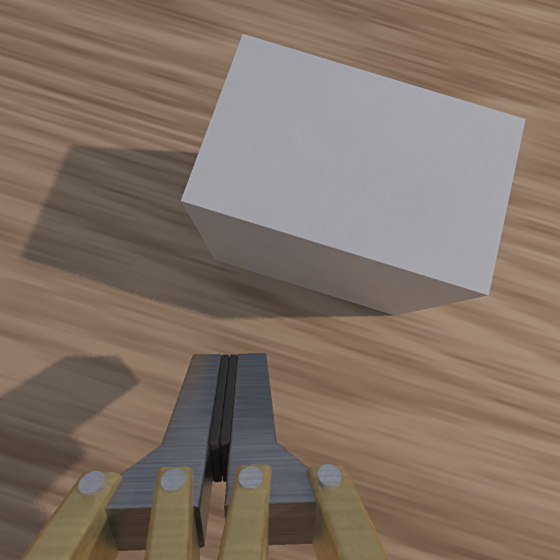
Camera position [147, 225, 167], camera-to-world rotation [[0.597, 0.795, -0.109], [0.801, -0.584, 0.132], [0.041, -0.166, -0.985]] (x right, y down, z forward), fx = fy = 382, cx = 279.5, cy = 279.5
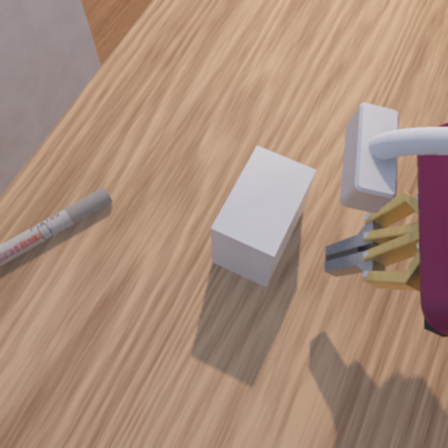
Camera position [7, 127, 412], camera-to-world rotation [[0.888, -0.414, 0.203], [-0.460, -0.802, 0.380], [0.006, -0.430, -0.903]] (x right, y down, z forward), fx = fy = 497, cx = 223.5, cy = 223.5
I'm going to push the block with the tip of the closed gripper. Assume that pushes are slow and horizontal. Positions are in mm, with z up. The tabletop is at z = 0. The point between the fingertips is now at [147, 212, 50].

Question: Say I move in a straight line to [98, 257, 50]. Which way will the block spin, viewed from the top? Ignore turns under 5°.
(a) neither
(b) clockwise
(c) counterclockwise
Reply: b

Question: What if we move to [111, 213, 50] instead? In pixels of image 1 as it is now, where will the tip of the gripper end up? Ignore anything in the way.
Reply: [161, 273]

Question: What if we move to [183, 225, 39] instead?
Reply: [329, 437]

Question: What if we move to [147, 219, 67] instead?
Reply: [246, 360]

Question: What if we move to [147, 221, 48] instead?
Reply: [254, 352]

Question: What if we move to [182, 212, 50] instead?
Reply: [301, 472]

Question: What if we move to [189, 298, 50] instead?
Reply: [529, 312]

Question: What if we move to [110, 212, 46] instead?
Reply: [163, 274]
